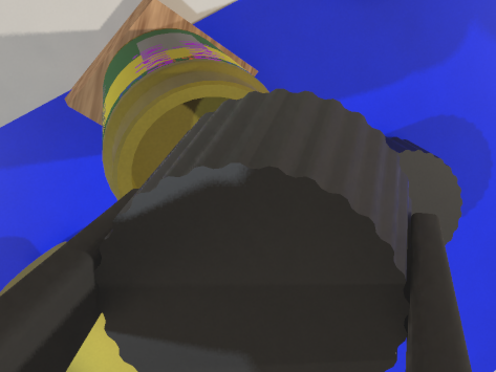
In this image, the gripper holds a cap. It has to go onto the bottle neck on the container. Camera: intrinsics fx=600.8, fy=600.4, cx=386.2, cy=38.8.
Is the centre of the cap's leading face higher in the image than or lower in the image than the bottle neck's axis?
Higher
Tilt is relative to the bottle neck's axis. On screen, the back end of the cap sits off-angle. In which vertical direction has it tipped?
Down
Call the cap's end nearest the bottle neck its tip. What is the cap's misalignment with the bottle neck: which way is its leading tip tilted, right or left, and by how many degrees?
Right, 27 degrees
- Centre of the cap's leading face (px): [289, 202]
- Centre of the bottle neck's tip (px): [209, 167]
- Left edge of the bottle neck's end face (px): [117, 180]
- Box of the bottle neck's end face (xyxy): [117, 84, 291, 248]
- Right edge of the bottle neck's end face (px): [291, 156]
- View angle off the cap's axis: 34°
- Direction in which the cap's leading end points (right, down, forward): [0.05, -0.29, 0.96]
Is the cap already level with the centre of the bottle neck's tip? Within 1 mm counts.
No
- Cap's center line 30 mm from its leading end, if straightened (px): [339, 268]
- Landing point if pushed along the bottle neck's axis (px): [252, 153]
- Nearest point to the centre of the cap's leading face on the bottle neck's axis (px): [237, 221]
